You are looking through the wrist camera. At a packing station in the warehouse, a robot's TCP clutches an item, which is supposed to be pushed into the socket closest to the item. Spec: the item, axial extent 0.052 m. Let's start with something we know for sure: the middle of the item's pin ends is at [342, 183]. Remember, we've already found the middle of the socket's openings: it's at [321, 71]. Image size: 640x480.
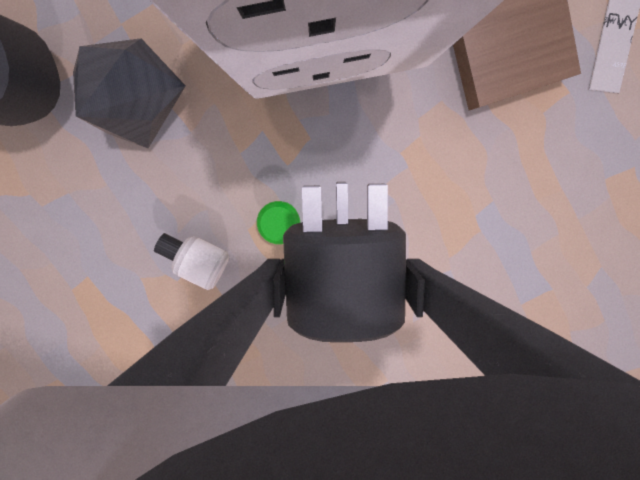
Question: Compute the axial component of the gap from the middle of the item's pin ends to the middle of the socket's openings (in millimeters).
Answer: 37.4 mm

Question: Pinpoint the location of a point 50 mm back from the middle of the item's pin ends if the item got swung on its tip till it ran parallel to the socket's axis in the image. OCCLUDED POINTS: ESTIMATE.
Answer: [364, 313]

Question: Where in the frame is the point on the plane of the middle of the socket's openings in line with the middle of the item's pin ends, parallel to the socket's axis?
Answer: [324, 74]

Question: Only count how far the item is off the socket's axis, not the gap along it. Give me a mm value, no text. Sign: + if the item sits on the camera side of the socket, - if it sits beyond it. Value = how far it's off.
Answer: -4.8

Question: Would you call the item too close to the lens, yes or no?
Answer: No

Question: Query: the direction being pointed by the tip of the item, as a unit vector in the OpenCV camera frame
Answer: [-0.03, -0.98, -0.19]

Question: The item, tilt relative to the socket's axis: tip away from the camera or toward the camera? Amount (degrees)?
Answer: 0 deg

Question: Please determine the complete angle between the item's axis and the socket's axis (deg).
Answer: 8 deg
